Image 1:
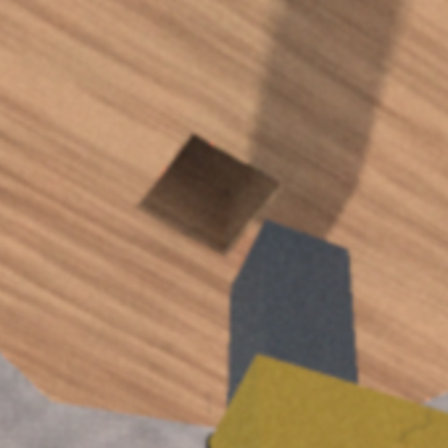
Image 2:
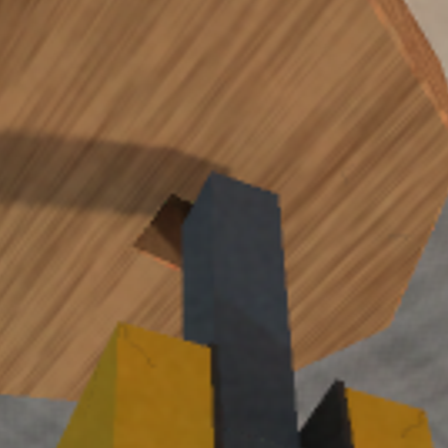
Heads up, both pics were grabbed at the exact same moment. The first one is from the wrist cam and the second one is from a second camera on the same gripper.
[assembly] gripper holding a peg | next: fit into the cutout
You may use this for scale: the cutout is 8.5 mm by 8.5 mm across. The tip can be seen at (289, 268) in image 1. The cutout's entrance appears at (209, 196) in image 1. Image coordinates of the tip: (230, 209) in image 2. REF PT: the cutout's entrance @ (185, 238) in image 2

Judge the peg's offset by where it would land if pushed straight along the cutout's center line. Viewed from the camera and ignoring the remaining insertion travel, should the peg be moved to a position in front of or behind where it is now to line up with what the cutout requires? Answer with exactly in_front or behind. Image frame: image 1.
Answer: in_front

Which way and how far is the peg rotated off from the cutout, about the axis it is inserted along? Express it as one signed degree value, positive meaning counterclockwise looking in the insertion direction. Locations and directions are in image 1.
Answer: +11°

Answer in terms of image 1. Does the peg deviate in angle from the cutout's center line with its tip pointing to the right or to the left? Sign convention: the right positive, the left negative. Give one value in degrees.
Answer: -2

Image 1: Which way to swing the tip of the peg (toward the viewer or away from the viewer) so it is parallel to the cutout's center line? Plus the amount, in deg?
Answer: Toward, 2 degrees
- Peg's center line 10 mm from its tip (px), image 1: (290, 345)
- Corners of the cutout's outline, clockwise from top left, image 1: (192, 134), (280, 185), (224, 253), (139, 206)
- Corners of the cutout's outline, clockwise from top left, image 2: (173, 196), (239, 228), (196, 277), (131, 247)
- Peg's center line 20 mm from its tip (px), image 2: (235, 347)
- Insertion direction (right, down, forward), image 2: [-0.06, -0.76, 0.65]
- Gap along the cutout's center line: 3.4 mm
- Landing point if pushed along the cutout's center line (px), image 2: (228, 188)
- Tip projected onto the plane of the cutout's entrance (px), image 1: (289, 243)

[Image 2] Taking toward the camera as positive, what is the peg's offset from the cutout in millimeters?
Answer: 6.4 mm
